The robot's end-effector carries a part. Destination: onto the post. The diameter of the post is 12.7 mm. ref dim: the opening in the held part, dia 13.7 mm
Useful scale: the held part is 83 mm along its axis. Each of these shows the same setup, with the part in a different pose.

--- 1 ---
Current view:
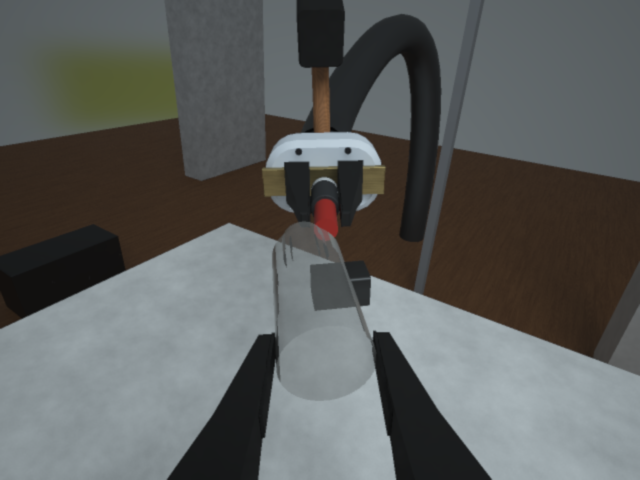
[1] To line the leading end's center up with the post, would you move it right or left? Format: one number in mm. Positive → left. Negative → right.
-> -11.5
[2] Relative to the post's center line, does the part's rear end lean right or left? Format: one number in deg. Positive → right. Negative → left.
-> 7.2
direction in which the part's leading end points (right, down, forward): [-0.13, -0.47, 0.87]

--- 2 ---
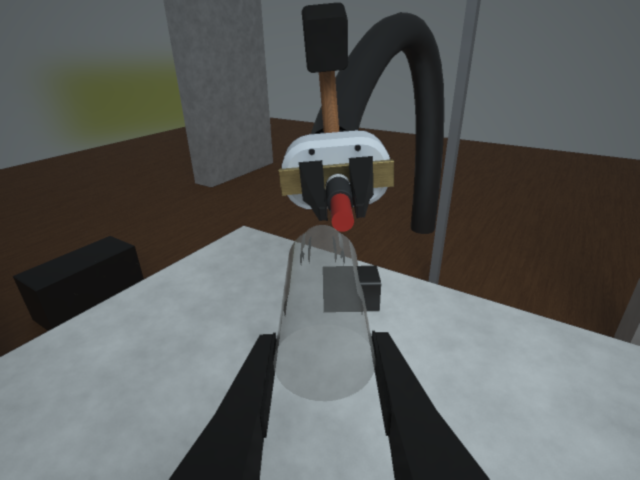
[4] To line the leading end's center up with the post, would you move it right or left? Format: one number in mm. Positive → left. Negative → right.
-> -12.0
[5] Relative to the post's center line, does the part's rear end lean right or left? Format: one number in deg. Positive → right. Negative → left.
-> 0.0
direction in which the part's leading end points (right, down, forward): [0.00, -0.44, 0.90]

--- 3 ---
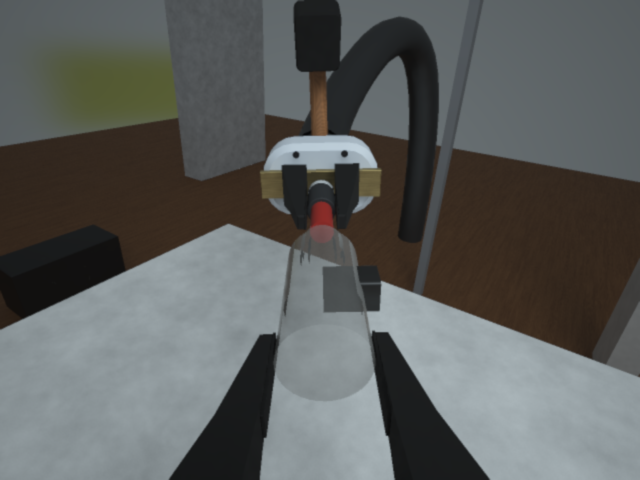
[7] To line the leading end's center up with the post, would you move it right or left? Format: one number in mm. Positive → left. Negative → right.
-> 0.0
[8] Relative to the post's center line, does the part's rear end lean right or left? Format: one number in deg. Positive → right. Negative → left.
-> 0.0
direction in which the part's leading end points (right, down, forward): [0.00, -0.44, 0.90]

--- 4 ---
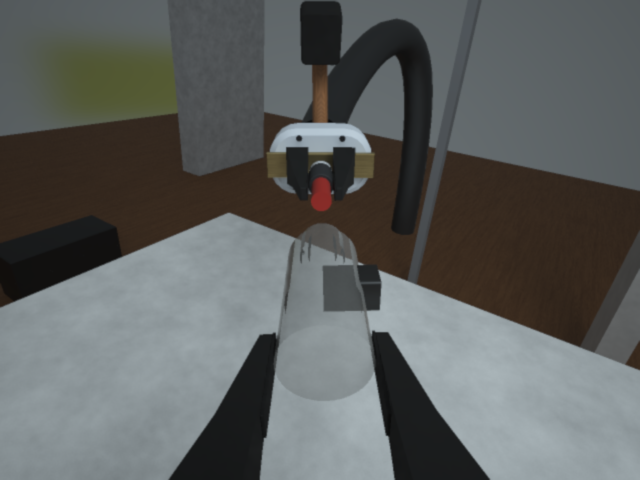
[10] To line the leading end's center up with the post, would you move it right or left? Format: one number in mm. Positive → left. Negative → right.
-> 0.0
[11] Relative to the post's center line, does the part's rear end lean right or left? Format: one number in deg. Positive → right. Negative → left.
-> 0.0
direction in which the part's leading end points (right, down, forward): [0.00, -0.46, 0.89]

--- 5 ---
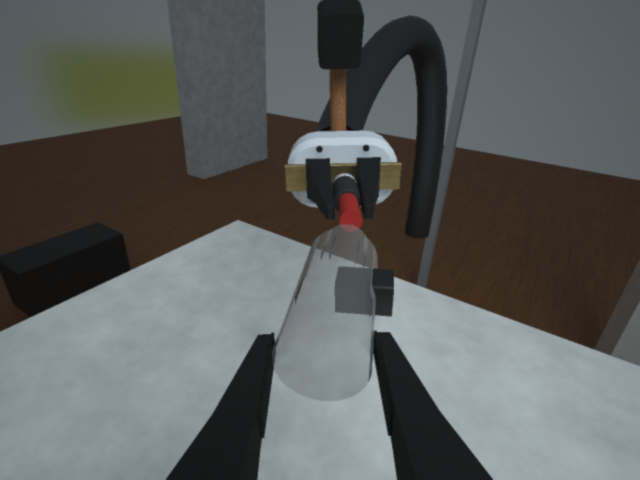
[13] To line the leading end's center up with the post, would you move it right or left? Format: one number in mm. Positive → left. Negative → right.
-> -4.3
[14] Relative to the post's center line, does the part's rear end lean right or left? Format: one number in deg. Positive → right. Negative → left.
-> -9.1
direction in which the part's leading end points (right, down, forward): [0.15, -0.45, 0.88]

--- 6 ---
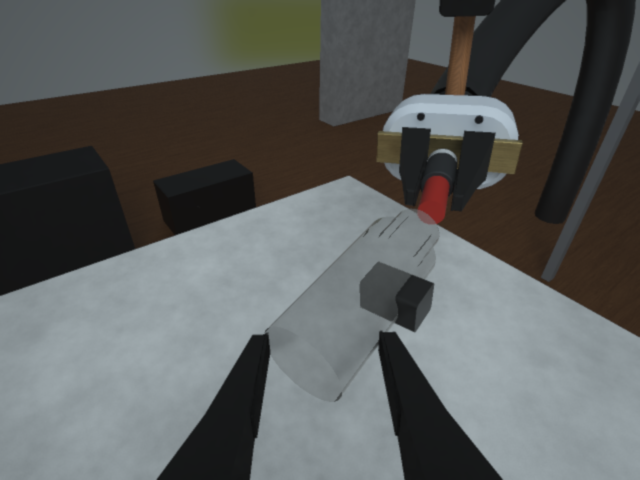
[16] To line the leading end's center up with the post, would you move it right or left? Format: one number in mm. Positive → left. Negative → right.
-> -4.4
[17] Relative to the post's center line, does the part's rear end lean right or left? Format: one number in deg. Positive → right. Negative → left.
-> -17.0
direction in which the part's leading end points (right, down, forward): [0.59, -0.54, 0.60]

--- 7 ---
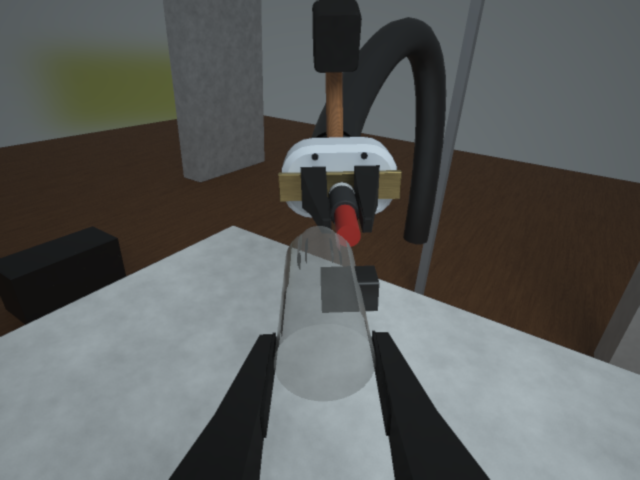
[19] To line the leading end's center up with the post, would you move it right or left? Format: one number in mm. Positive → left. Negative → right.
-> -15.6
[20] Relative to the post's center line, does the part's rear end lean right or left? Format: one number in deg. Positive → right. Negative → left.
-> 0.9
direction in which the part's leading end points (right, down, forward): [-0.03, -0.44, 0.90]

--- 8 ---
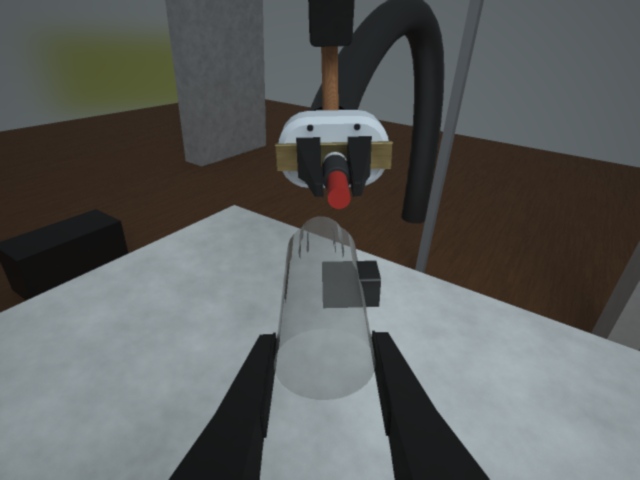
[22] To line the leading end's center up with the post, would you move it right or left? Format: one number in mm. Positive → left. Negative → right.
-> -10.9
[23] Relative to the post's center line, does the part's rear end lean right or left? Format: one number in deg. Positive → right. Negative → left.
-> 0.3
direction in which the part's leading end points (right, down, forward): [-0.01, -0.50, 0.86]
